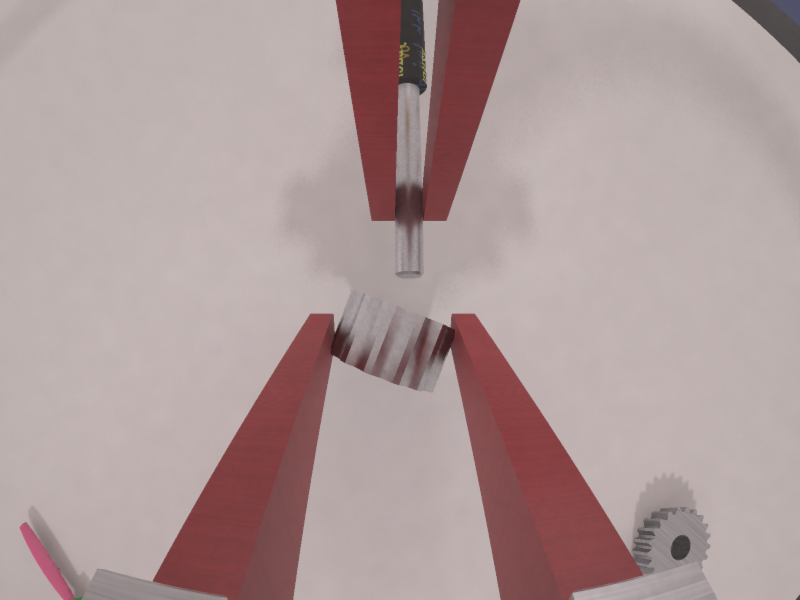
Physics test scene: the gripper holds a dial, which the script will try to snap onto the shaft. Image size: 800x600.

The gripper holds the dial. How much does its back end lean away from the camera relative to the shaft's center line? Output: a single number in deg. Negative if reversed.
5

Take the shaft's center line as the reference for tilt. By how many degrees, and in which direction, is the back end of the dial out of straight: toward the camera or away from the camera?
5°, away from the camera

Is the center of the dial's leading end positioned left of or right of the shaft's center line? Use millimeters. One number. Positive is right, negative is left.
-1.6

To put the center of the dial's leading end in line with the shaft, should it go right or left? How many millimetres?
Right, 1.6 mm

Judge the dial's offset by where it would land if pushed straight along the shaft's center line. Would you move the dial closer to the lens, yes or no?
Yes
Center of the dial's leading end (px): [404, 310]
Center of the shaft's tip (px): [409, 276]
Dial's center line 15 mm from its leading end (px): [386, 357]
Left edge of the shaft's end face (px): [397, 276]
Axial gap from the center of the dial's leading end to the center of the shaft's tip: 9.1 mm
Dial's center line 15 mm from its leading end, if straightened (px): [404, 360]
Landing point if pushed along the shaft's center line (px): [404, 280]
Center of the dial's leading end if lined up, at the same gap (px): [409, 307]
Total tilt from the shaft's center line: 22 degrees
